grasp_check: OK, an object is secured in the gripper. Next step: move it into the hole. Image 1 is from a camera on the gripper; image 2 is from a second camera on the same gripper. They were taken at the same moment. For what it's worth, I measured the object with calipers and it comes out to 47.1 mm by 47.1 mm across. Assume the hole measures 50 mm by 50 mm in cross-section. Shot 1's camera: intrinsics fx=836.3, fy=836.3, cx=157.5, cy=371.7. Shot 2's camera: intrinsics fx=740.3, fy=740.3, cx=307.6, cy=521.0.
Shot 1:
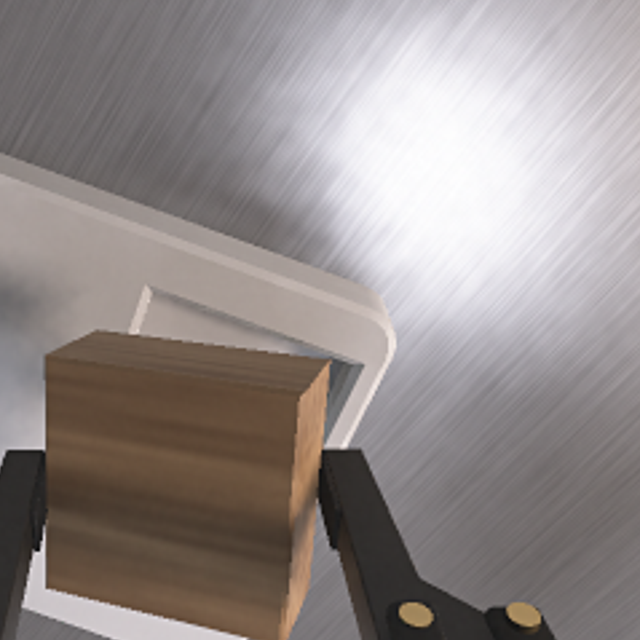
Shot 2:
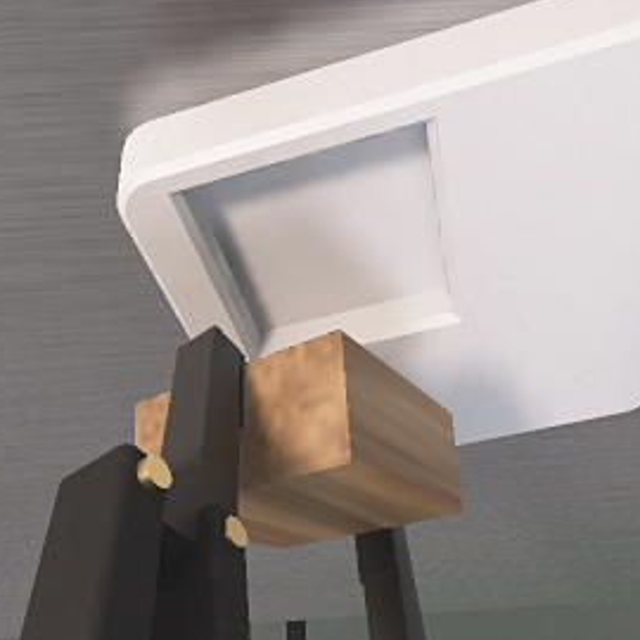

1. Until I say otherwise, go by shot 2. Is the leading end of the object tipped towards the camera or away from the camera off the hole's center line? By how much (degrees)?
towards, 16.8°
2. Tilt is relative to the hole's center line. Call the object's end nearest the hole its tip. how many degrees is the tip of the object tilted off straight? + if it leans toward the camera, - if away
+16.8°
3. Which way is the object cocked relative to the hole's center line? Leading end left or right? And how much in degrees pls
right, 0.7°
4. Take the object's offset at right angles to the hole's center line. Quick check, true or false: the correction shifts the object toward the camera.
True
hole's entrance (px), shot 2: (330, 264)
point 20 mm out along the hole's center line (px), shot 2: (337, 329)
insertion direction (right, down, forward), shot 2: [-0.05, -0.86, 0.51]
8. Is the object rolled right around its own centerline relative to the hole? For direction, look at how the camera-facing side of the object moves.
no
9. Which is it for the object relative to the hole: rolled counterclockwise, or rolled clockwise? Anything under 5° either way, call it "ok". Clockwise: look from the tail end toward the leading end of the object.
counterclockwise
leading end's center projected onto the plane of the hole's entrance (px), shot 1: (215, 381)
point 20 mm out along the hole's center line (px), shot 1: (209, 462)
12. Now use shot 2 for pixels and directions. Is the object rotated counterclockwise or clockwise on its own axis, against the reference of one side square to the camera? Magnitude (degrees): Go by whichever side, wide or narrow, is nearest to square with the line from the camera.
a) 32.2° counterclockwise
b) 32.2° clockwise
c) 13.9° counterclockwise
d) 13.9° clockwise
a
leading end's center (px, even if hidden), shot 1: (203, 456)
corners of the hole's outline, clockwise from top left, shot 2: (181, 199), (427, 129), (453, 317), (259, 362)
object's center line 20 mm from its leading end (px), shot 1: (168, 494)
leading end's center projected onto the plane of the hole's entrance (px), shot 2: (293, 287)
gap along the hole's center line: 35.1 mm
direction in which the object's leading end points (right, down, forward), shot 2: [-0.06, -0.97, 0.24]
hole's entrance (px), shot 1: (215, 420)
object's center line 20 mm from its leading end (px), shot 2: (306, 499)
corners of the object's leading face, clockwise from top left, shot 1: (102, 333), (326, 362), (306, 581), (99, 536)
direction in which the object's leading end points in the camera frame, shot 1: [0.36, -0.25, 0.90]
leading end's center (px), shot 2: (300, 405)
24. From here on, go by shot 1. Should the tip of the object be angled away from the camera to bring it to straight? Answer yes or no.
no
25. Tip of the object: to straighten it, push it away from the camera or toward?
Toward
